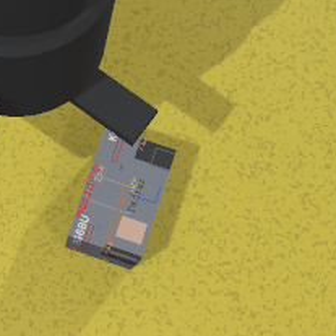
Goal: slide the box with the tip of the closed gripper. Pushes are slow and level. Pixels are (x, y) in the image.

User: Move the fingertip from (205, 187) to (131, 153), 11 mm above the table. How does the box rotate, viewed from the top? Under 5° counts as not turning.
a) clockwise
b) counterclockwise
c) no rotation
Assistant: b
